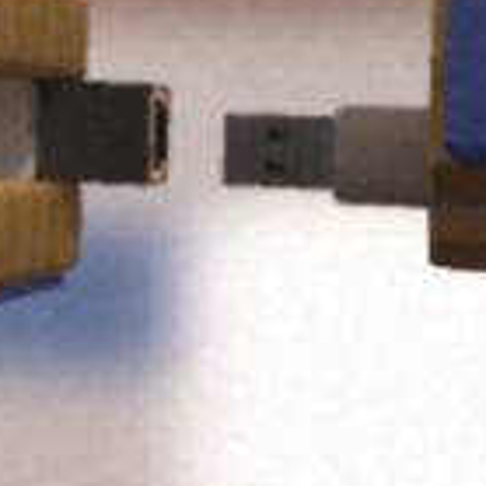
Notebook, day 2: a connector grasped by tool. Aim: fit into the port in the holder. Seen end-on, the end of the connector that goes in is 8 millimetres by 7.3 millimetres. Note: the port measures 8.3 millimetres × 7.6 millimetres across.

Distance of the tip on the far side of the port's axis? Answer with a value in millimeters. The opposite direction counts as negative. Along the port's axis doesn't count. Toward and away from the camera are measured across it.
-0.7
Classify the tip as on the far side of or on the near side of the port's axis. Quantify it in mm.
near side, 0.7 mm
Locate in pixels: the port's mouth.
(160, 134)
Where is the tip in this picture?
(228, 150)
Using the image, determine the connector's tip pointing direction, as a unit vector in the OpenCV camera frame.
[-0.97, -0.03, 0.25]
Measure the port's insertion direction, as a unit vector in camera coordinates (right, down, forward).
[-0.97, -0.03, 0.25]
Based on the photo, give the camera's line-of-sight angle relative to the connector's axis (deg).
80.3°
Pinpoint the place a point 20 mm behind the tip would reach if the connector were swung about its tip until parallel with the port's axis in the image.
(412, 157)
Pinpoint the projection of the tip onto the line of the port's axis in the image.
(230, 137)
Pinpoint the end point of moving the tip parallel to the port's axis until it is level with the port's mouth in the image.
(158, 147)
